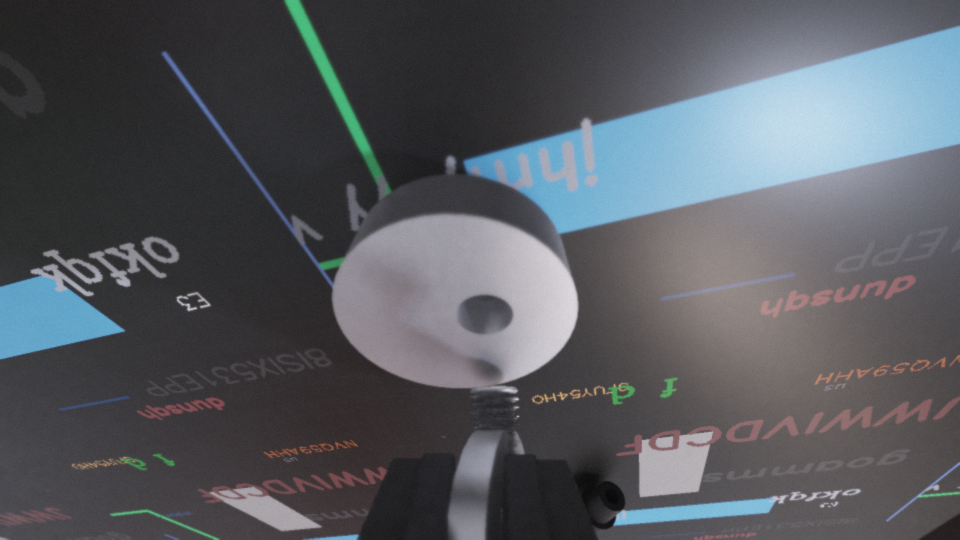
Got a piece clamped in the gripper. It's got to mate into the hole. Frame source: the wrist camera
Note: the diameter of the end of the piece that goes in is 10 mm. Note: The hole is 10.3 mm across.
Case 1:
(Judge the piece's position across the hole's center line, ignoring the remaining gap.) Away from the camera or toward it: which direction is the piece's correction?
Toward the camera.
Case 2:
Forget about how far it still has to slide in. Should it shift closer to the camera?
Yes
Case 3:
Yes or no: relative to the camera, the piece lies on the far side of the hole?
Yes
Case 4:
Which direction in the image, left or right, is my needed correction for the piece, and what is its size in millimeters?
Left, 2 mm
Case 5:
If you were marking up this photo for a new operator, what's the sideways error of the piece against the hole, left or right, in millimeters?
Right, 2 mm
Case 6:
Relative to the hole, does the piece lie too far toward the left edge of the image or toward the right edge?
It lies too far toward the right edge.
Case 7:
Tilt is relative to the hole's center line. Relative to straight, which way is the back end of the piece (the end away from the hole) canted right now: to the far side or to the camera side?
Far side
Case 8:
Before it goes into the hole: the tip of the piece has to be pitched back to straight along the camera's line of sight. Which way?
Away from the lens
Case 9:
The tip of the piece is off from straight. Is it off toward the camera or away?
toward
